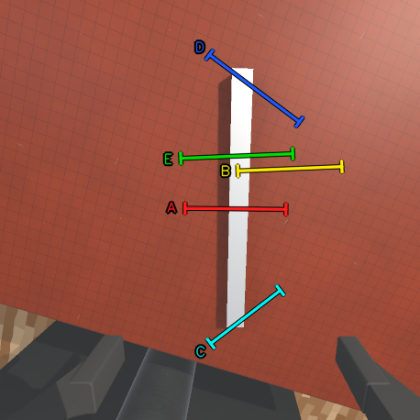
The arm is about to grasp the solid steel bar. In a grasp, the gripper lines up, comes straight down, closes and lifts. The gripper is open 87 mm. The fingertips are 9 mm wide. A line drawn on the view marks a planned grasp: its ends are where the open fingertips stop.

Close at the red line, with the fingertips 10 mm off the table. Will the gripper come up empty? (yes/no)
no
